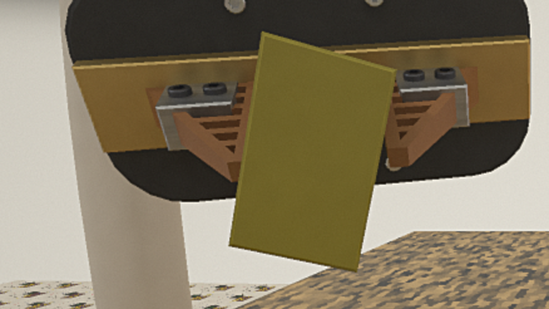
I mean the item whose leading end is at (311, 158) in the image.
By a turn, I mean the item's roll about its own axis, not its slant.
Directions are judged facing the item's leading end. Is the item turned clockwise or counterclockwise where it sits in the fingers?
Clockwise

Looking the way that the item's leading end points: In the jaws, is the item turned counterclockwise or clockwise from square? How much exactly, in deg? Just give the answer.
Counterclockwise, 19.0 degrees
